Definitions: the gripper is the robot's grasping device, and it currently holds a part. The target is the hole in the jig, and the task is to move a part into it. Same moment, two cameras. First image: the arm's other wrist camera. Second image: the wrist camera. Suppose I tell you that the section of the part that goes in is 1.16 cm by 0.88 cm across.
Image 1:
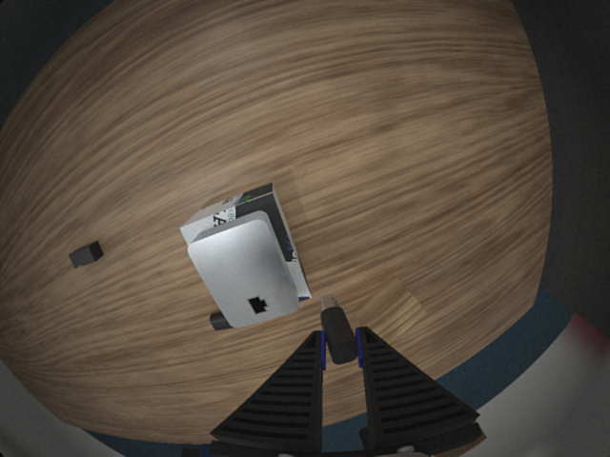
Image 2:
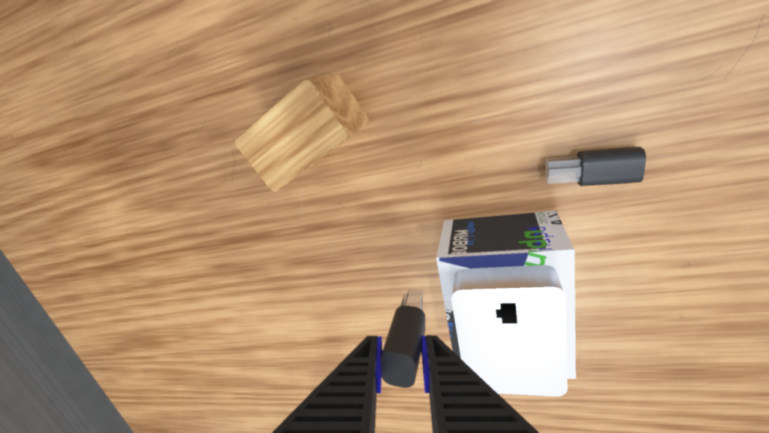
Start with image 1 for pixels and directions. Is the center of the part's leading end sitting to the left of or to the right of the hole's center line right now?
Right

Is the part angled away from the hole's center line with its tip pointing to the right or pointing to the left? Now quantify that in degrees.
0.0°

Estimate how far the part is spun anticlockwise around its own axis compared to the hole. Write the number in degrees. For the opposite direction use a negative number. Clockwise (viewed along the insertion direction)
-10.3

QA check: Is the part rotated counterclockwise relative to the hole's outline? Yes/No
No

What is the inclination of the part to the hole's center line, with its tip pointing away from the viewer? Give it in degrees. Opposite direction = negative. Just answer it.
0.0

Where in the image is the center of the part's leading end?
(326, 302)

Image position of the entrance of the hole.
(257, 305)

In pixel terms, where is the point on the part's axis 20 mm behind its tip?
(334, 323)

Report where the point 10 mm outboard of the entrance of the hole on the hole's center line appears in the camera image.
(256, 315)

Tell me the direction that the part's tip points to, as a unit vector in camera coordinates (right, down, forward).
[-0.14, -0.32, 0.94]

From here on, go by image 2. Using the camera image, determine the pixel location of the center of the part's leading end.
(415, 299)

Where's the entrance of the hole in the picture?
(508, 313)

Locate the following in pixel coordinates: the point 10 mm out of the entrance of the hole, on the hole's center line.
(510, 328)

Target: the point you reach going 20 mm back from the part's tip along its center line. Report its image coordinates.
(408, 329)

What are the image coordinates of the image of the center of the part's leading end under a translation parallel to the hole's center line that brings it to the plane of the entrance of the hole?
(416, 295)

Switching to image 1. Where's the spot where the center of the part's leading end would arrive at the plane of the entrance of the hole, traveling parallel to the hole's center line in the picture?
(325, 299)
